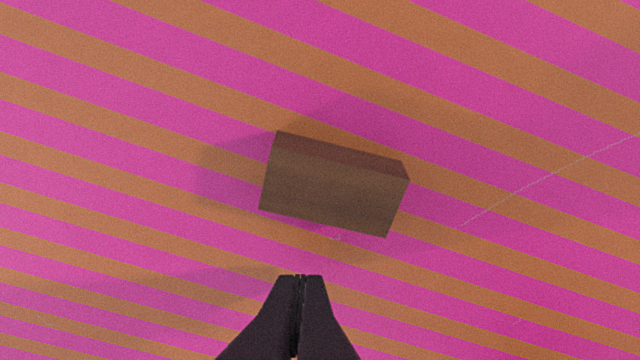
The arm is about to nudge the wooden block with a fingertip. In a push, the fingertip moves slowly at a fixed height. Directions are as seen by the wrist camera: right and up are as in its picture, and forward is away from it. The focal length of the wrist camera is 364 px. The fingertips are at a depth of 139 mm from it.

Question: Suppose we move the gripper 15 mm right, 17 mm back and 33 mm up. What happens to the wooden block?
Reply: It slides, and turns counterclockwise by about 15° (seen from above).

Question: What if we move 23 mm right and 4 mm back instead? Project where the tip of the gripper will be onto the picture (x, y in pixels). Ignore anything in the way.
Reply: (361, 287)

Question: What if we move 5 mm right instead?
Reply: (315, 285)

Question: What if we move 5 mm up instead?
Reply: (300, 270)

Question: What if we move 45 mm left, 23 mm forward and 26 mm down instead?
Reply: (202, 329)

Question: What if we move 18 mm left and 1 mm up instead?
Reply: (253, 283)

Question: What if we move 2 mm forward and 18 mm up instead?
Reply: (301, 236)
